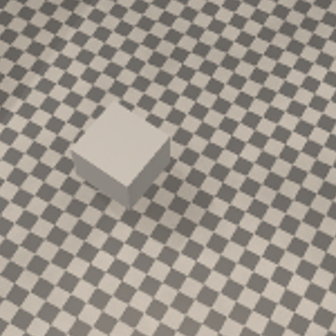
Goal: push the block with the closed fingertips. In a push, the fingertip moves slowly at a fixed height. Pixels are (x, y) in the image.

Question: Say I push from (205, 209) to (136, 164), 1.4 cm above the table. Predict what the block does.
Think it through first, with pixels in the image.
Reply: In the image, it goes mostly left.
The center of mass is at (121, 155).
The push's line passes through the center of mass.
Pushing left, through the center of mass, slides it with almost no turn.
Answer: It slides along with almost no turn.
